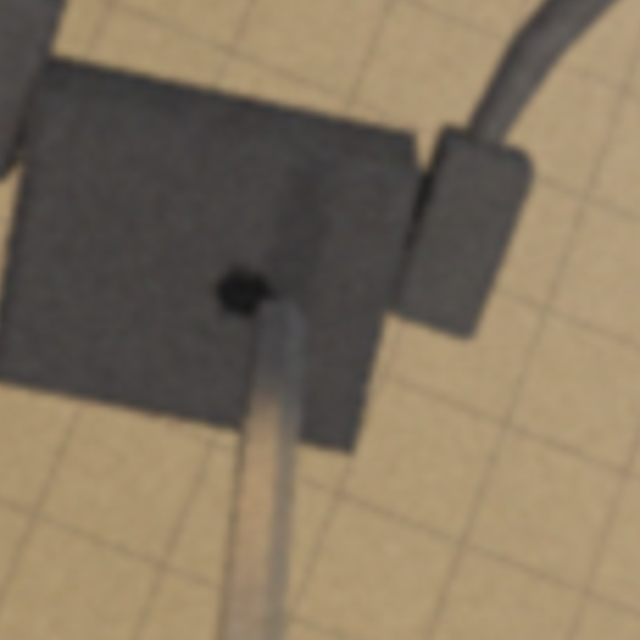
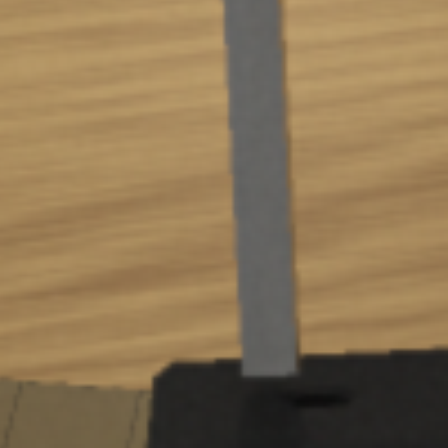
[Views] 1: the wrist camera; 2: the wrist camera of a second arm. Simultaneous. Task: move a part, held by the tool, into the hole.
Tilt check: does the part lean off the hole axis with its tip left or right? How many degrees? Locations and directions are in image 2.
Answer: right, 1°
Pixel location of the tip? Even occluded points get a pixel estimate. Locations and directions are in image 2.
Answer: (272, 375)
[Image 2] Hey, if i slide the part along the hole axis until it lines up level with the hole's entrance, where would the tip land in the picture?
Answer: (273, 394)
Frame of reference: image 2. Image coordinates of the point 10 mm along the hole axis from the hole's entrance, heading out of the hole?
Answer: (315, 267)
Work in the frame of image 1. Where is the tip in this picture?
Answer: (278, 320)
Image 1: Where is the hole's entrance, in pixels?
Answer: (242, 293)
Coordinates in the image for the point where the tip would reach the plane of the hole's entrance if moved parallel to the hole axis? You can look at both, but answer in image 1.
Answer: (279, 314)
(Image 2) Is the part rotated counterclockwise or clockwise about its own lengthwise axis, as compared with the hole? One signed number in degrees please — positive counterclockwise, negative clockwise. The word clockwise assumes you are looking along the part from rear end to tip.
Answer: 19
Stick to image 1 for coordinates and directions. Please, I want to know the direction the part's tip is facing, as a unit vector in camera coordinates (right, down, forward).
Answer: [0.00, -0.47, 0.88]
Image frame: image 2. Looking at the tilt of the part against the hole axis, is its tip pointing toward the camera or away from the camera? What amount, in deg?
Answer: toward, 7°
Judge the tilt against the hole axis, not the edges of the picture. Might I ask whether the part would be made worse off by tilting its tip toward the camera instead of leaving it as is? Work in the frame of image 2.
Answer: Yes
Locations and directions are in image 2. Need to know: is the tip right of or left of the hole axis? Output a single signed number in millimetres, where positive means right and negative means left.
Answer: -4
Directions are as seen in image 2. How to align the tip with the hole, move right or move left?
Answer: right
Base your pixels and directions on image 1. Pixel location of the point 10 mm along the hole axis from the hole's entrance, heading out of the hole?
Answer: (238, 330)
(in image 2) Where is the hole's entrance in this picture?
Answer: (320, 396)
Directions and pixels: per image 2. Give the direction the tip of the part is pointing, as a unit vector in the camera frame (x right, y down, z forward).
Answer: [0.04, 0.99, 0.11]
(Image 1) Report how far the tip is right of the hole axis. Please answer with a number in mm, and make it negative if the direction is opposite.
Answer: 3
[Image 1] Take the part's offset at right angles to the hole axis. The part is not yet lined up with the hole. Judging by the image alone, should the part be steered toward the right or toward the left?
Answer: Toward the left
